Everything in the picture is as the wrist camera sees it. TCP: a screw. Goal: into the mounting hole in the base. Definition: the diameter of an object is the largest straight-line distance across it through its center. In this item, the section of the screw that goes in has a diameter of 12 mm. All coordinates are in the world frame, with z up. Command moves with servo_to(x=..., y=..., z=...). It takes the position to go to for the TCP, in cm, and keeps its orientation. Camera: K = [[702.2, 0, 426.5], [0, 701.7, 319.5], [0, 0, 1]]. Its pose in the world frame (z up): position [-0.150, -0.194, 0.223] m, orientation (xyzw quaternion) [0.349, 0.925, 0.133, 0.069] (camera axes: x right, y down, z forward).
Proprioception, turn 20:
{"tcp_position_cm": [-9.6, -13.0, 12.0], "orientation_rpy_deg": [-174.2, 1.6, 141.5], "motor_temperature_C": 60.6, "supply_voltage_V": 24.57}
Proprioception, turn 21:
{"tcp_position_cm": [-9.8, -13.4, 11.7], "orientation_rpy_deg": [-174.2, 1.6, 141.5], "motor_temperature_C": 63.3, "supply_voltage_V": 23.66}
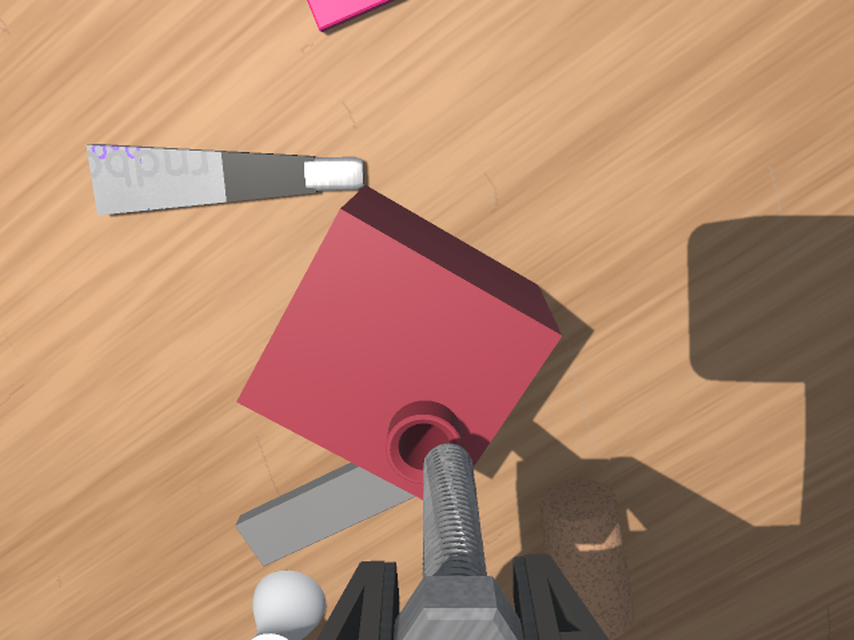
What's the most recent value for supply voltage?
23.66 V
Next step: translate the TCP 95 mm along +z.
servo_to(x=-9.8, y=-13.4, z=21.2)
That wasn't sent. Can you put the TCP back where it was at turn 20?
servo_to(x=-9.6, y=-13.0, z=12.0)
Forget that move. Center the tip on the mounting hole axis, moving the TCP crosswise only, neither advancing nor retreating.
servo_to(x=-9.3, y=-13.7, z=11.7)
